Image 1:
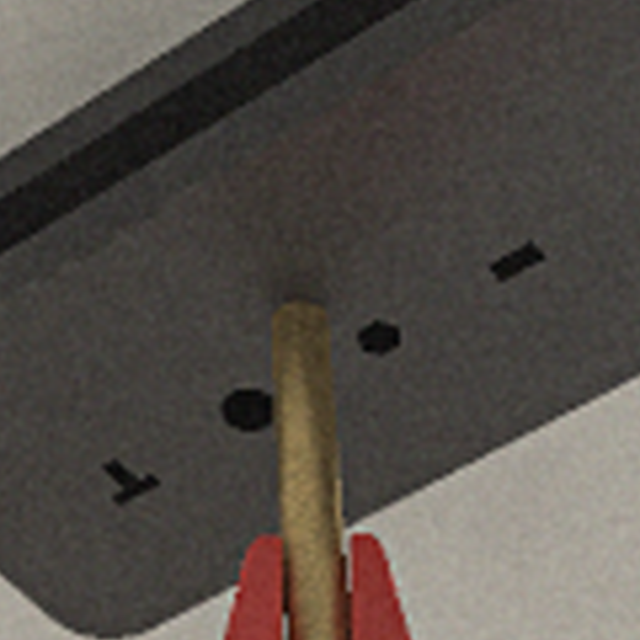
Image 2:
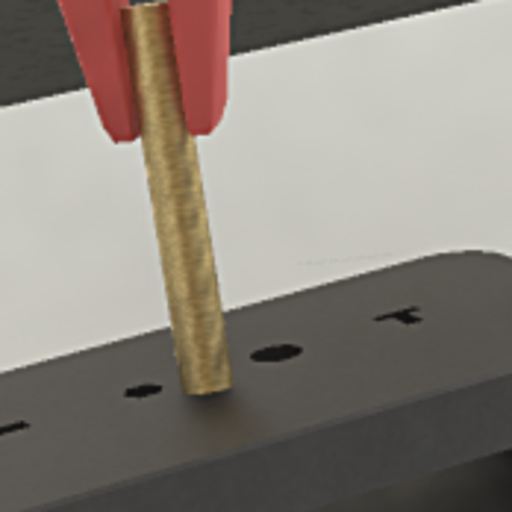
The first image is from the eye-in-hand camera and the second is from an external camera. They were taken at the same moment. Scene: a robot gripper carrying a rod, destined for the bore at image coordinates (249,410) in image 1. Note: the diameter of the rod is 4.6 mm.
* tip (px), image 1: (299, 321)
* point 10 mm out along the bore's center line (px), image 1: (247, 496)
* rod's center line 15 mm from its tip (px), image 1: (308, 472)
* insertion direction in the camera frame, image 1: [-0.01, -0.59, 0.81]
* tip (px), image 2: (208, 388)
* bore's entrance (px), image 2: (276, 353)
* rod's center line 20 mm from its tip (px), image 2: (171, 157)
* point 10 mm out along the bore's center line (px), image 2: (259, 245)
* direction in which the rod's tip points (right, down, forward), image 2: [0.14, 0.96, 0.23]
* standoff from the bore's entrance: 1 mm
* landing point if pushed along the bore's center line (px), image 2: (209, 394)
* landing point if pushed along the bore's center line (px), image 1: (299, 317)
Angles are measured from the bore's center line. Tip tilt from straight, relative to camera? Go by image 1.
9° toward the camera.
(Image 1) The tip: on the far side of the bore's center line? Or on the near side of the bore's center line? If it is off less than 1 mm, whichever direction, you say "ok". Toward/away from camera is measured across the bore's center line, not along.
near side
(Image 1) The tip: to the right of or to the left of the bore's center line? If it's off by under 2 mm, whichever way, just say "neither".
right
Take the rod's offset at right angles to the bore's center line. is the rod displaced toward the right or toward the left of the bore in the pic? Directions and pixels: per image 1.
toward the right
